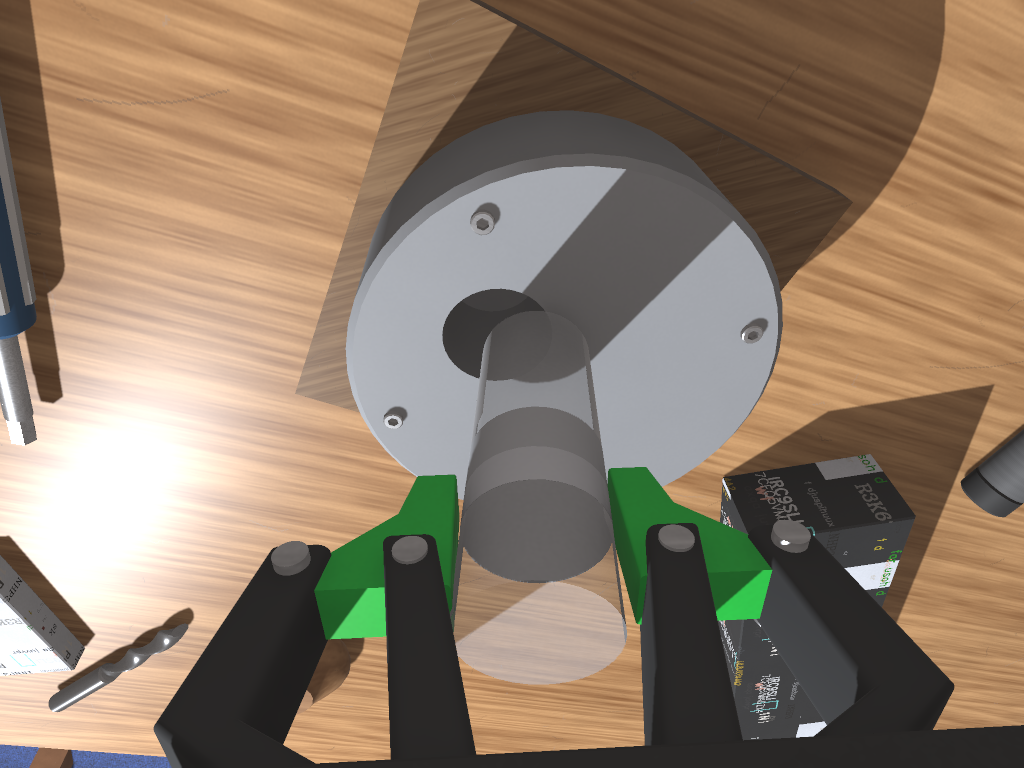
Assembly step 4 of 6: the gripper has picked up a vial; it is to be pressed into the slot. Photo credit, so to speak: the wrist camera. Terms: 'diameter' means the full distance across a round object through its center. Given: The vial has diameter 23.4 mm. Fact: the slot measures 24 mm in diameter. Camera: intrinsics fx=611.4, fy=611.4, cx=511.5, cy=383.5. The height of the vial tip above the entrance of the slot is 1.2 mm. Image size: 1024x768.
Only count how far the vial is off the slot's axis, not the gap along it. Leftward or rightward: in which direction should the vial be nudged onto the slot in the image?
Leftward
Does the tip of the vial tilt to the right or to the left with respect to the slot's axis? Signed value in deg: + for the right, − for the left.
5
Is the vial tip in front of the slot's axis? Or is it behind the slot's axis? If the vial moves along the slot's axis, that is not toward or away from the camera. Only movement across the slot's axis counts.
Behind
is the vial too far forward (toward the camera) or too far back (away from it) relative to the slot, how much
too far back, 5.1 mm
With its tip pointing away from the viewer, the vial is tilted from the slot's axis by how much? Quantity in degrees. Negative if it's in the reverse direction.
3
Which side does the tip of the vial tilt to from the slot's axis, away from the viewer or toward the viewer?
Away
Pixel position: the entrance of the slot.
[497, 337]
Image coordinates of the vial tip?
[535, 355]
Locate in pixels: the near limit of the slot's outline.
[491, 289]
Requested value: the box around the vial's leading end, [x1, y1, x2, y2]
[488, 313, 583, 393]
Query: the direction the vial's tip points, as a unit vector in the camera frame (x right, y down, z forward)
[0.03, -0.58, 0.82]
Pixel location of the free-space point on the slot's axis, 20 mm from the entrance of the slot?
[501, 395]
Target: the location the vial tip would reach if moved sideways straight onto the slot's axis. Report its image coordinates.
[497, 340]
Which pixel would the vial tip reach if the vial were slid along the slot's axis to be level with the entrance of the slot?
[535, 352]
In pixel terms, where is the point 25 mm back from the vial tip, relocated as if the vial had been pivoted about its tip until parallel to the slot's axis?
[547, 431]
